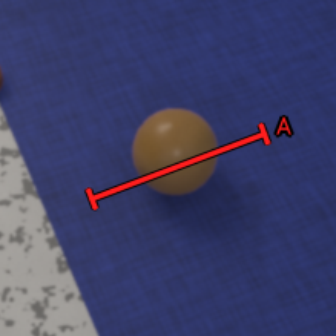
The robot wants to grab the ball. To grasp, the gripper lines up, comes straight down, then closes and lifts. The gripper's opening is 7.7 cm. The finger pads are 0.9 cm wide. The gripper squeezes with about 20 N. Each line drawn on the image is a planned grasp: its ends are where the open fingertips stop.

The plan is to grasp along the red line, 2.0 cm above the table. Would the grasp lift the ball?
Yes.
